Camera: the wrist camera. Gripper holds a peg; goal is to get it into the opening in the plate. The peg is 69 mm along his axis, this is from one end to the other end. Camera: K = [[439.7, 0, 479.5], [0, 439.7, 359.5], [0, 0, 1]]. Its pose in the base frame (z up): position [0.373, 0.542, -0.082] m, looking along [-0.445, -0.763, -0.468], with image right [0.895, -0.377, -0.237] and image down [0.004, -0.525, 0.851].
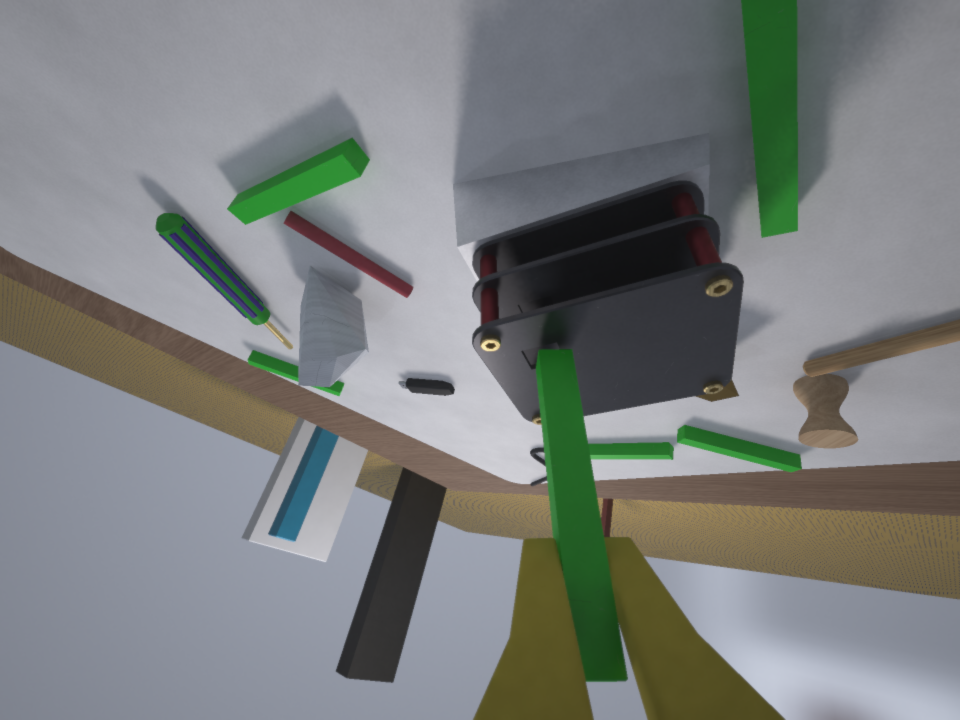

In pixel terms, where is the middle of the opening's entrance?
(543, 356)
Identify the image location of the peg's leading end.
(553, 358)
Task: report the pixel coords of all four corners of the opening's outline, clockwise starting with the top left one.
(520, 351), (556, 342), (565, 362), (531, 369)
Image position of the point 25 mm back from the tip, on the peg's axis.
(564, 445)
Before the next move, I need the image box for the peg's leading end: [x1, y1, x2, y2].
[535, 348, 572, 368]
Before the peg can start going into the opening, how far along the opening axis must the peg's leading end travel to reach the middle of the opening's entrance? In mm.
2.5 mm
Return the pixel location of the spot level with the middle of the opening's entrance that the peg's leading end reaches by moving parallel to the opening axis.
(552, 350)
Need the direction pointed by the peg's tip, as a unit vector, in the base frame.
[-0.28, -0.03, -0.96]
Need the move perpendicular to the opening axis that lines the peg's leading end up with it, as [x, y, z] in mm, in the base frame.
[-2.8, -1.7, 0.8]
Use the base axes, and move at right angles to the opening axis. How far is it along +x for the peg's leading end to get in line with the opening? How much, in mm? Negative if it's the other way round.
-2.8
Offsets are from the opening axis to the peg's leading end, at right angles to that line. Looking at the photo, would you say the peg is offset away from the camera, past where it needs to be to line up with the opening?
No
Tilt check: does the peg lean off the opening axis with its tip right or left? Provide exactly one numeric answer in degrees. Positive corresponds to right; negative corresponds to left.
-0.4
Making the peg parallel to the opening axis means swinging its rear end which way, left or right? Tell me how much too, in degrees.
0.4 degrees left
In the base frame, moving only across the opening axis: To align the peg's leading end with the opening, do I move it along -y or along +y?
-y
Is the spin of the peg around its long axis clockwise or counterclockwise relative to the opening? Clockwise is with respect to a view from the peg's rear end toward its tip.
Clockwise
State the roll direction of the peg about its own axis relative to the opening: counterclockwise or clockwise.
Clockwise
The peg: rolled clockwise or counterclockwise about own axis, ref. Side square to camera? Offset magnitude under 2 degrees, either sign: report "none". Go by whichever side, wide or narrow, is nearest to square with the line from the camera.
Clockwise
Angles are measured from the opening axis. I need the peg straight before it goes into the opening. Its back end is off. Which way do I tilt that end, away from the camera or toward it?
Away from the camera.
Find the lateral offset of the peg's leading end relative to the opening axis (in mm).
3.3
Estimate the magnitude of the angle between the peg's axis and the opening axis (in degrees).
2.1
